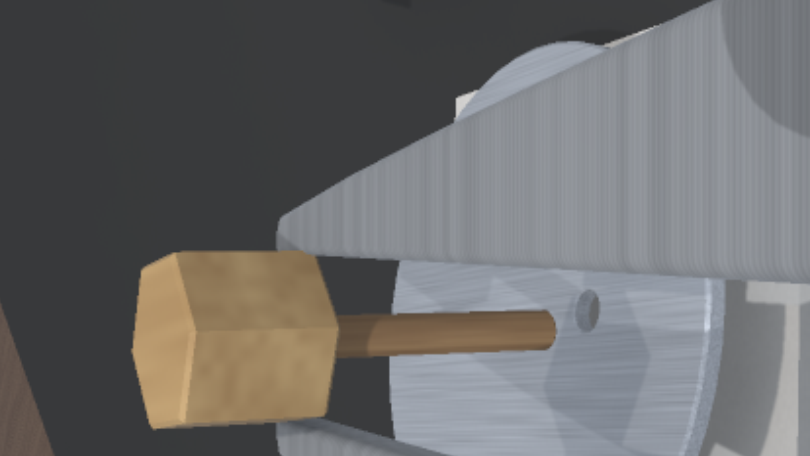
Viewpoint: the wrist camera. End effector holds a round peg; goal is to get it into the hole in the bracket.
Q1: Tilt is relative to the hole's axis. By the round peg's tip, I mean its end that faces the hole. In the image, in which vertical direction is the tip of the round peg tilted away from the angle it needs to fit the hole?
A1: Up
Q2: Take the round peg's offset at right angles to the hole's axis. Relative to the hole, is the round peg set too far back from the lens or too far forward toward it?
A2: Too far forward toward the lens, 5 mm.
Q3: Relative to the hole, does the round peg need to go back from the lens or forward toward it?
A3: Back from the lens, 5 mm.
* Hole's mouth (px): [586, 310]
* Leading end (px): [546, 329]
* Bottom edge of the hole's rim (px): [583, 331]
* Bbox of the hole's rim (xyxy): [573, 289, 598, 331]
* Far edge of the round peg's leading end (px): [536, 328]
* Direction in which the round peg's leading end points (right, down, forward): [0.92, 0.00, 0.39]
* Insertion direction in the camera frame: [0.90, 0.12, 0.41]
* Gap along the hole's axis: 8 mm
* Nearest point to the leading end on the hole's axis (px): [527, 303]
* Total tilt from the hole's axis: 7 degrees
